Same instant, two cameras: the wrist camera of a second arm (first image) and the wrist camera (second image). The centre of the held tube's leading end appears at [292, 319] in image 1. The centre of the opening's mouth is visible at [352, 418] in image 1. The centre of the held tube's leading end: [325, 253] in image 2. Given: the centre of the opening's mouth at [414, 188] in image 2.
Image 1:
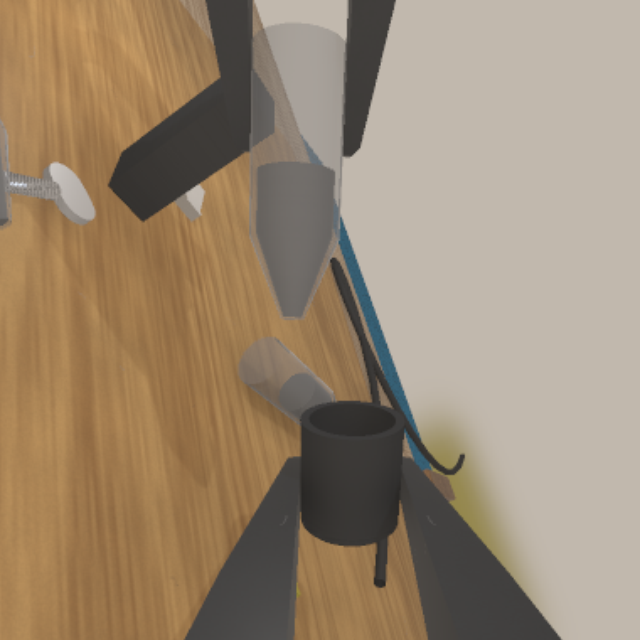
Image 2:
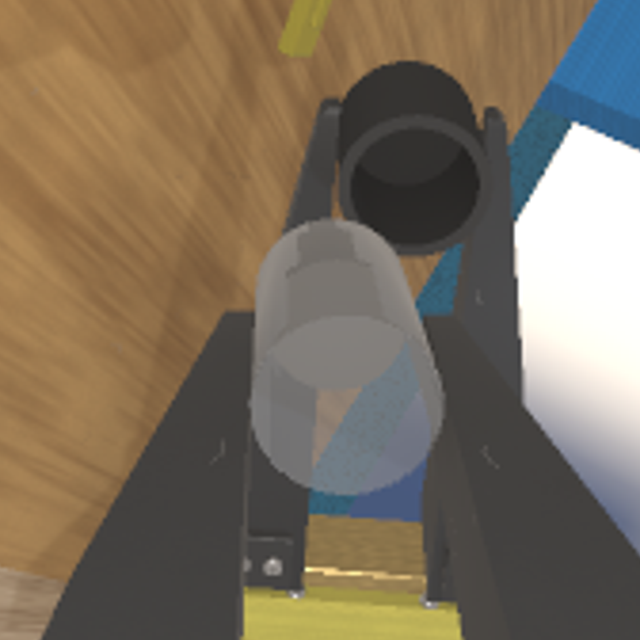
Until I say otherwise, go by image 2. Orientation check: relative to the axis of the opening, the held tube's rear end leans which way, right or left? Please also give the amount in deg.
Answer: Right, 3 deg
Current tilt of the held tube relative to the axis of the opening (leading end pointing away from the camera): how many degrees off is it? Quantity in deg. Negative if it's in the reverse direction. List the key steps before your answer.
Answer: If it were straight, the held tube would be seen about 27° from end-on
It's seen about 16° from end-on
Its rear end leans 27 - 16 = 11° toward the camera, so its leading end points away from the camera
Final answer: 11
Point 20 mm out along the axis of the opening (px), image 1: [354, 354]
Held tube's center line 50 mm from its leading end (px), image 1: [297, 127]
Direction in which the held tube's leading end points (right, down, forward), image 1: [-0.04, 0.98, 0.17]
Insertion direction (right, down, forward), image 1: [-0.01, 0.94, 0.35]
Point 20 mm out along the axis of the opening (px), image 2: [420, 231]
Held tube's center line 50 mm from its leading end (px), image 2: [339, 352]
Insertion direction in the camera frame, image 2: [0.05, -0.44, 0.90]
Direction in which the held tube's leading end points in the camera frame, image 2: [0.01, -0.26, 0.96]
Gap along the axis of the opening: 30.0 mm
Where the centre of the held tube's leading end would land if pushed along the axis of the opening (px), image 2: [326, 186]
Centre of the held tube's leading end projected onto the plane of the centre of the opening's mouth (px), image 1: [293, 419]
